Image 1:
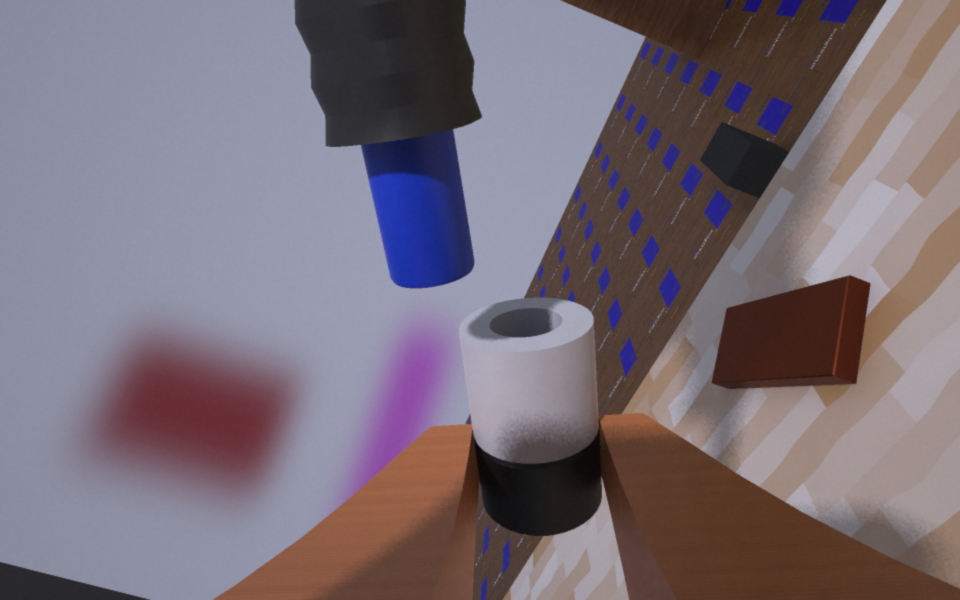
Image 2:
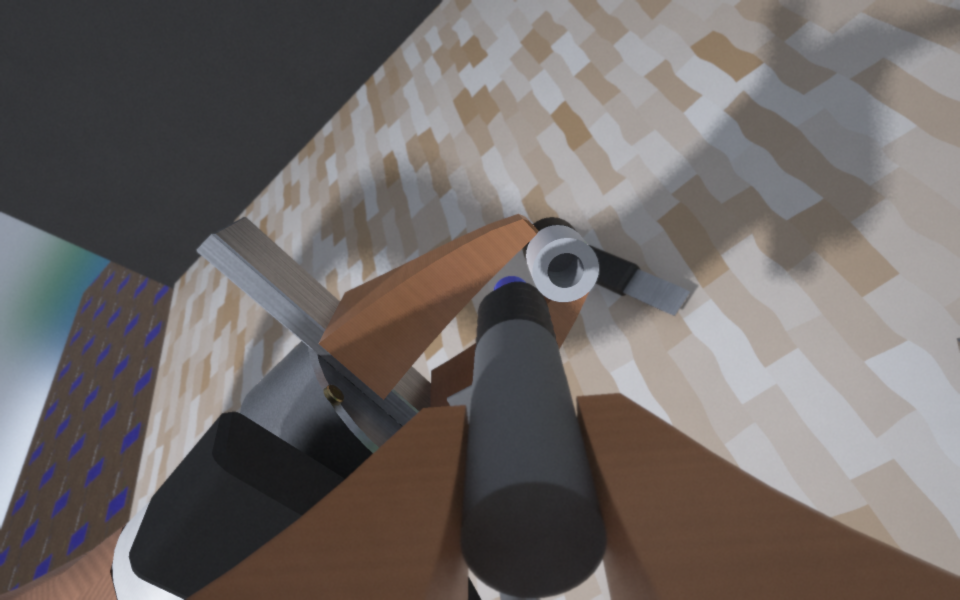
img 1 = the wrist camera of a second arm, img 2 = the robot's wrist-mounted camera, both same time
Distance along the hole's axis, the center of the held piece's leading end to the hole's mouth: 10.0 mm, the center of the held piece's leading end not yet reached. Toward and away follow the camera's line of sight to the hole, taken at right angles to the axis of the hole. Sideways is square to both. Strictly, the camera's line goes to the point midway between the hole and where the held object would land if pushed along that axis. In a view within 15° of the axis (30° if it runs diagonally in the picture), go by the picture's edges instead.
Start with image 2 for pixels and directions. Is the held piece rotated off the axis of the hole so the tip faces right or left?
right
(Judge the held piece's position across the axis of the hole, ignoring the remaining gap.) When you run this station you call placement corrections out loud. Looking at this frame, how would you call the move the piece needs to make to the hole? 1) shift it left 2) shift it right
2
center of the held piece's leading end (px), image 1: (433, 272)
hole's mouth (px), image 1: (525, 321)
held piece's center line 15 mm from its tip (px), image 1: (399, 95)
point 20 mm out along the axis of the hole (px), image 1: (508, 136)
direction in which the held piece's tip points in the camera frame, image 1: [0.15, 0.91, 0.38]
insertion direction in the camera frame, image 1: [0.11, 0.93, 0.35]
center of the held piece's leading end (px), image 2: (511, 292)
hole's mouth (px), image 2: (565, 270)
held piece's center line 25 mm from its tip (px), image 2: (515, 342)
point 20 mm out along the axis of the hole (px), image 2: (583, 300)
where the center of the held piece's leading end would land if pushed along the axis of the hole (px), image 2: (507, 278)
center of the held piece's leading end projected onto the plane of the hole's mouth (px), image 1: (448, 372)
